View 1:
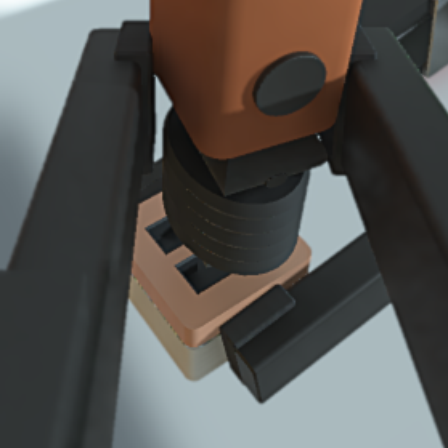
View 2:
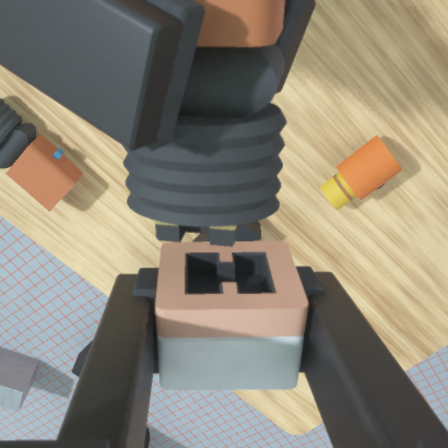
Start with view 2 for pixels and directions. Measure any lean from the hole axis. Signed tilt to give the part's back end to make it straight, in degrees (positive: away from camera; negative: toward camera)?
+2°
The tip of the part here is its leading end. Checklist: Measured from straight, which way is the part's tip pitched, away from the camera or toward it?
The tip is pitched 2° away from the camera.
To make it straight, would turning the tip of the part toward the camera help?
Yes
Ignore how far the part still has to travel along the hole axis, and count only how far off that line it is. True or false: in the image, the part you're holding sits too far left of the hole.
True
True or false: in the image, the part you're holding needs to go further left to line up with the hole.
False
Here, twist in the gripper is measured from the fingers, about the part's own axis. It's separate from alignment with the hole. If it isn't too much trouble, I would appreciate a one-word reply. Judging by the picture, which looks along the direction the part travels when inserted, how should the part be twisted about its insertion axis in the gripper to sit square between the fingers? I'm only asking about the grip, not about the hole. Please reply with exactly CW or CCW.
CW
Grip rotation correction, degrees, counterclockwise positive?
-23°
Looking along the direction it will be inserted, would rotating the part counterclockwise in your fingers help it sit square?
No
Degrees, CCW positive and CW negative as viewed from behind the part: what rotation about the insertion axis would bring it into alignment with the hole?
12°
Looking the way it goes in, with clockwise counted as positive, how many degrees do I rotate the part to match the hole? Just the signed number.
-12
